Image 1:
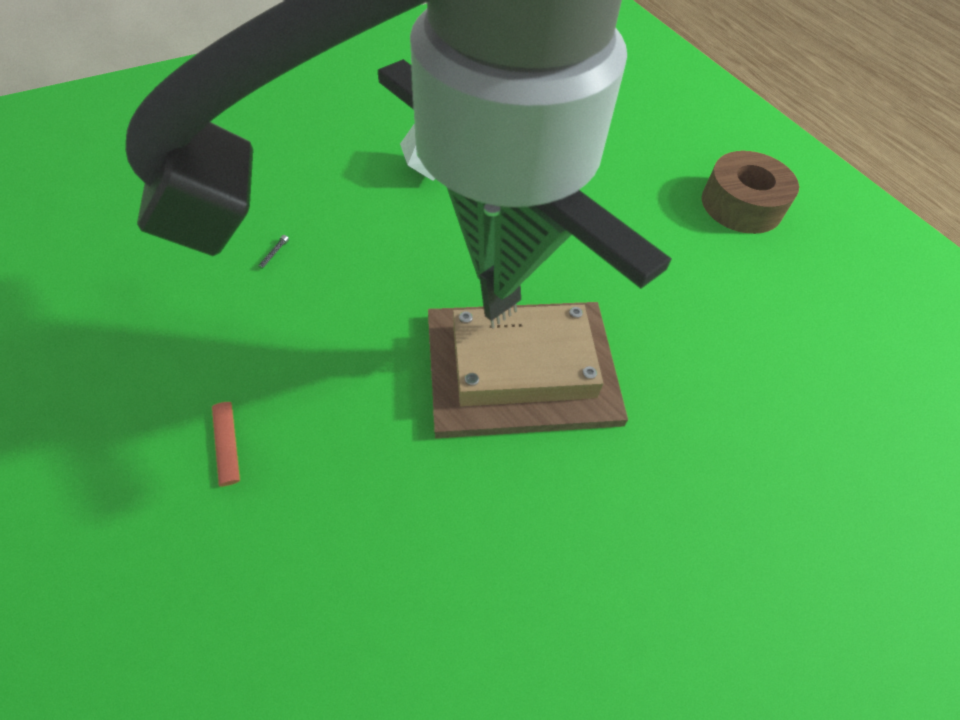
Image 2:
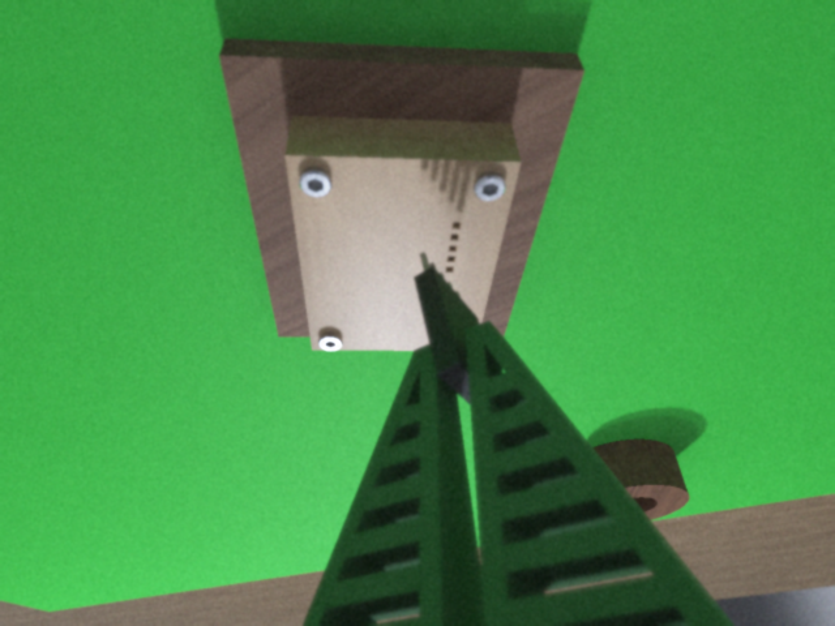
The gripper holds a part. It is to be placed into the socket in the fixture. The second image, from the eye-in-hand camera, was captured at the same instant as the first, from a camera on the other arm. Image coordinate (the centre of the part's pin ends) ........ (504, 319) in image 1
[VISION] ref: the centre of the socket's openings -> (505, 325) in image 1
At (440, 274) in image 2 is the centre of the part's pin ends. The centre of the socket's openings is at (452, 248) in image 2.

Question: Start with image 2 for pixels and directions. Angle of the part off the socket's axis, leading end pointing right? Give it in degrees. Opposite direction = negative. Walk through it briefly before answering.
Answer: Leading end at (440, 274)
20 mm back along its center line: (459, 341)
If it were straight, that would be at (446, 350)
The difference has a component of 13.7 px right
At about 5.23 px/mm, that's 13.7 / 5.23 = 2.6 mm
Its back end leans asin(2.6 / 20) = 7° that way, so its leading end points left
So: -7
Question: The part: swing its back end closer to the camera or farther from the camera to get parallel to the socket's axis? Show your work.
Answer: Leading end at (440, 274)
20 mm back along its center line: (459, 341)
If it were straight, that would be at (446, 350)
The difference has a component of 6.8 px closer to the camera
At about 3.0 px/mm, that's 6.8 / 3.0 = 2.3 mm
Its back end leans asin(2.3 / 20) = 7° that way, so its leading end points farther from the camera
So: farther
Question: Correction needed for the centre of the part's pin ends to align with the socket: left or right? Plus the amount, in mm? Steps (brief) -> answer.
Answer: Leading end at (440, 274), socket at (452, 248)
Gap along the axis ≈ 9.8 mm
Pushed straight in, it lands at (437, 242)
Its miss has a component of 14.7 px left
Scale that way ≈ 4.42 px/mm
Offset = 14.7 / 4.42 = 3.3 mm
So: right, 3.3 mm
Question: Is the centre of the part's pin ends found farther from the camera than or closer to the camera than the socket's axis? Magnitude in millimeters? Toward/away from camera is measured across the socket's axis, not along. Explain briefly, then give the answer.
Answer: Image 2: leading end at (440, 274), socket at (452, 248)
Image 1: leading end at (504, 319), socket at (505, 325)
Let g be the gap along the axis, d the offset away from image 2's camera, and s the offset to the right in image 2
s ≈ -3.3 mm
In image 2 it looks 5.2 mm out along the axis: 0.71 g + 0.7 d + 0.01 s = 5.2
In image 1 it looks -1.0 mm across the axis (right is positive): 0.92 d - 0.38 s = -1.0
Solving: g = 9.8 mm, d = -2.4 mm
So: closer, 2.4 mm
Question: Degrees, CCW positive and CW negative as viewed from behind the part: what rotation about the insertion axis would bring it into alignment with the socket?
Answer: -36°
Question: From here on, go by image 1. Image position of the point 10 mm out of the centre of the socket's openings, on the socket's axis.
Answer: (507, 312)
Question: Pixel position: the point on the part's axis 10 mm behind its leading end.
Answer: (502, 304)
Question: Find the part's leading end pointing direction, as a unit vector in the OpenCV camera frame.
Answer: [0.09, 0.63, 0.77]
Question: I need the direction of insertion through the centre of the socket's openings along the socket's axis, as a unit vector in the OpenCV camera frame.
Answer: [-0.06, 0.55, 0.83]
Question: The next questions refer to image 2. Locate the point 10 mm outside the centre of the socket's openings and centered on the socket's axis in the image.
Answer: (456, 281)
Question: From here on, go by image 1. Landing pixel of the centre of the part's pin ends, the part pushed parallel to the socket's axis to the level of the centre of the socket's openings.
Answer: (502, 332)
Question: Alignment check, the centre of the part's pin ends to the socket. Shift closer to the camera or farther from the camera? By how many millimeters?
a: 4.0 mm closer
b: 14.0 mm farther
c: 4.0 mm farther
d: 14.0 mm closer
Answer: c
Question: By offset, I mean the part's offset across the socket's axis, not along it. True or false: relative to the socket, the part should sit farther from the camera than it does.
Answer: True
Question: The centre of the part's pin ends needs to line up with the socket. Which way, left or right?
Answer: right
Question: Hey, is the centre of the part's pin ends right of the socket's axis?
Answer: no
